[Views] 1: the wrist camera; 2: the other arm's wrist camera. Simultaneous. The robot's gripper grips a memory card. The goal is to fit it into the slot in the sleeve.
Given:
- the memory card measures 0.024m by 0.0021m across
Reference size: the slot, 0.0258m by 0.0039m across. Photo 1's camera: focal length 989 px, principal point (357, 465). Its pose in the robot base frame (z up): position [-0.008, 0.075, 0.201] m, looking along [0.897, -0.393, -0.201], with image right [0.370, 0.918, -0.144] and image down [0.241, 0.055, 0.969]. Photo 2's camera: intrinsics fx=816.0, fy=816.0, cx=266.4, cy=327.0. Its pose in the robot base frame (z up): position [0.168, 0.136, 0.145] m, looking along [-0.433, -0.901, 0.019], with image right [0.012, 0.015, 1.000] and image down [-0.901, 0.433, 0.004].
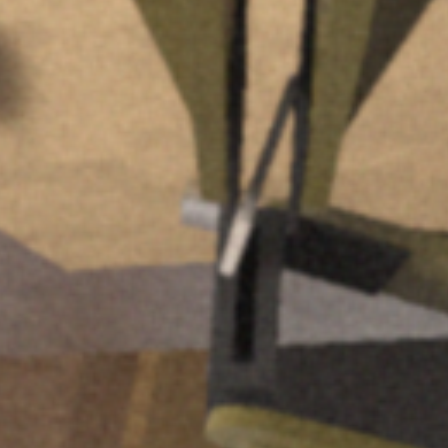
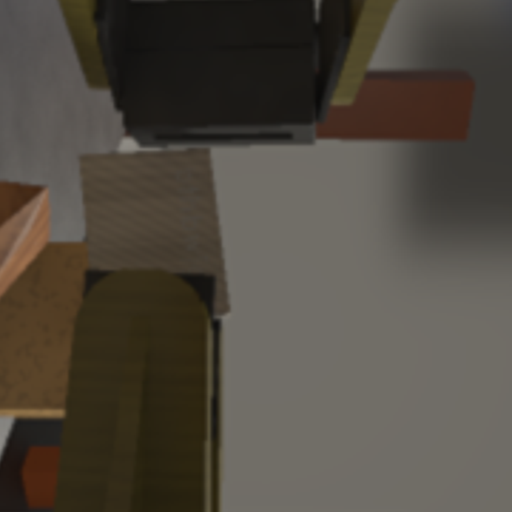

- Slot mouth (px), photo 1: (246, 293)
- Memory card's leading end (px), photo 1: (247, 210)
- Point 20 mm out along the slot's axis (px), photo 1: (250, 247)
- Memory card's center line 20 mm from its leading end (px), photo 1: (260, 174)
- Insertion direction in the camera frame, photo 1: [-0.14, 0.19, 0.97]
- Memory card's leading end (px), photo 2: (144, 152)
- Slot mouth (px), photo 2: (222, 137)
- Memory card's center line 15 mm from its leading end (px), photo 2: (153, 230)
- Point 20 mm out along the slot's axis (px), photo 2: (220, 245)
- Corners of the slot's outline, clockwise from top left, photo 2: (150, 134), (291, 132), (293, 138), (154, 141)
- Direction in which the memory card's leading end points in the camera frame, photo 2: [-0.13, -0.98, 0.17]
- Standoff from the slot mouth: 2.5 mm
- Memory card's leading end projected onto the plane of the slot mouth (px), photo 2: (145, 139)
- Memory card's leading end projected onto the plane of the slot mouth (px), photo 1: (247, 216)
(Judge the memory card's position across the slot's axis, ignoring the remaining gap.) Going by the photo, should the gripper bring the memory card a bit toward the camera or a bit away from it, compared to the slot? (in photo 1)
A bit toward the camera, 14.4 mm.
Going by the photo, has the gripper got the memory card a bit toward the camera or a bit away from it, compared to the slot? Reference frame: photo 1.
A bit away from the camera, 14.4 mm.
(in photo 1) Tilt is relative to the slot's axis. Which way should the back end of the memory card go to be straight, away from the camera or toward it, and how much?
Away from the camera, 8 degrees.
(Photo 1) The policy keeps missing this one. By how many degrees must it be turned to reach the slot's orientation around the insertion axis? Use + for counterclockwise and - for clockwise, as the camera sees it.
15°
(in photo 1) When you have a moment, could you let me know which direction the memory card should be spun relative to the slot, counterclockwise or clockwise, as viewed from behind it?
Counterclockwise
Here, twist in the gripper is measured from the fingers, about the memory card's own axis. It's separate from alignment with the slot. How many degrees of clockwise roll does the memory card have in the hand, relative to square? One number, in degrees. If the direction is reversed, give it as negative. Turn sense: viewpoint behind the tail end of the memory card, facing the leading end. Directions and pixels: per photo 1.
16
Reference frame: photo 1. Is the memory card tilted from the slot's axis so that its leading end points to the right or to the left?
Left
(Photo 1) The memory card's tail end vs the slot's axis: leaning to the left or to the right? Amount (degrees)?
5° right
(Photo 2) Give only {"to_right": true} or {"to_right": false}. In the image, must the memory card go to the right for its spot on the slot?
{"to_right": true}
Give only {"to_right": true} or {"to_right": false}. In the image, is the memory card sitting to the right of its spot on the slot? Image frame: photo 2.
{"to_right": false}
